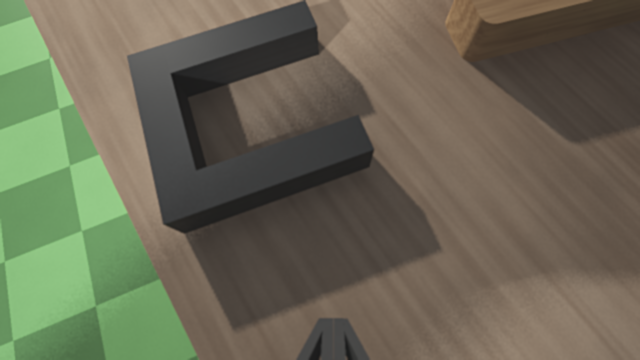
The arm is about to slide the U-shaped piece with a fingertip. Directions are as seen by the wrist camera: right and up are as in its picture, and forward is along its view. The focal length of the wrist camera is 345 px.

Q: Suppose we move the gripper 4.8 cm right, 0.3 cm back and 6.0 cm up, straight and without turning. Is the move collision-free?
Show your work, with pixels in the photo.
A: Path of the gripper's tip: (333, 326) to (481, 143)
Height above the table: 0.8 cm to 2.9 cm
Nothing is in the way.
Answer: Yes.

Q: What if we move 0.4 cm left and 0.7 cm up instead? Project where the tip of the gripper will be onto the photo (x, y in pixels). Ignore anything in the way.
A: (322, 306)
